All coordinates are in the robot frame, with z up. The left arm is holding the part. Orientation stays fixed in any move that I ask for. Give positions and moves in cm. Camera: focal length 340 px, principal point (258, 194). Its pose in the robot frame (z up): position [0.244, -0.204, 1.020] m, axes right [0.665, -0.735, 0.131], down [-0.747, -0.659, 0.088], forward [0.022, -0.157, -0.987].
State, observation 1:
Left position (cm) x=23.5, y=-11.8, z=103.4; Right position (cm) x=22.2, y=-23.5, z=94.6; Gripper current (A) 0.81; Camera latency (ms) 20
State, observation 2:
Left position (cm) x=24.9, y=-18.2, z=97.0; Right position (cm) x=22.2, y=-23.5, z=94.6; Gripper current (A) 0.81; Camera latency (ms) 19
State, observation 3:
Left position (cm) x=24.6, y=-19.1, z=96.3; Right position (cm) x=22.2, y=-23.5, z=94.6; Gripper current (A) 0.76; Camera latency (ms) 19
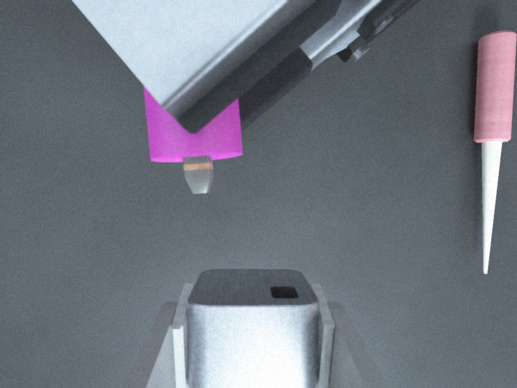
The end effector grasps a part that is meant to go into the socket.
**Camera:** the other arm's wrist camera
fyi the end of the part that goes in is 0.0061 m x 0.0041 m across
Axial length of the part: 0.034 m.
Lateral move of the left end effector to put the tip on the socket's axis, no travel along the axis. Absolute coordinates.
x=25.6, y=-20.4, z=95.2
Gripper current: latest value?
0.76 A
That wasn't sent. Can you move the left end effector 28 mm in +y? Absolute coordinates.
x=24.6, y=-16.3, z=96.3
